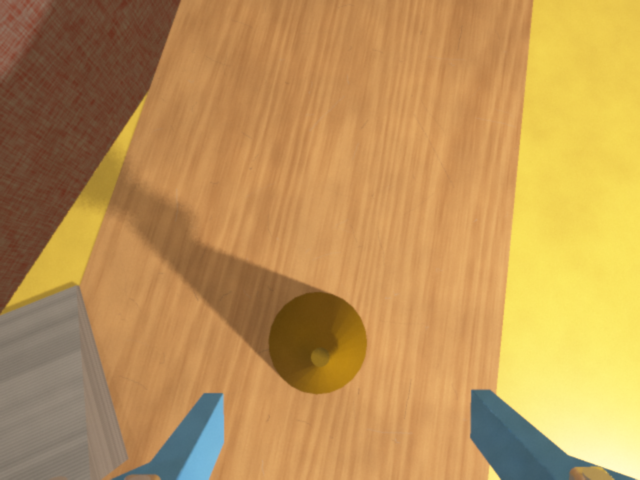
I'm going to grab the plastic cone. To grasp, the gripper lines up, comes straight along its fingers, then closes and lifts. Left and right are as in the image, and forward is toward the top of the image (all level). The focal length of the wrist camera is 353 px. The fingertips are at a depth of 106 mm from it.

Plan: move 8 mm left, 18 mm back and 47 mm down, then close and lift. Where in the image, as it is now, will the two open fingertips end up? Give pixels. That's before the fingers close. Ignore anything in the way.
[231, 432] and [407, 430]

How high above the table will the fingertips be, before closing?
52 mm

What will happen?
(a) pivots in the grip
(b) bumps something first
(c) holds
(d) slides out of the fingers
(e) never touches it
e

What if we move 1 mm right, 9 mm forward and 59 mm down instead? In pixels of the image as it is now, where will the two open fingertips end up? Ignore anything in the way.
[259, 361] and [417, 359]

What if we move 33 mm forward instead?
[229, 305] and [461, 303]

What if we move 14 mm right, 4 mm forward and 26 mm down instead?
[278, 385] and [475, 382]

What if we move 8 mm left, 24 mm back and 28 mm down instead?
[216, 466] and [420, 463]
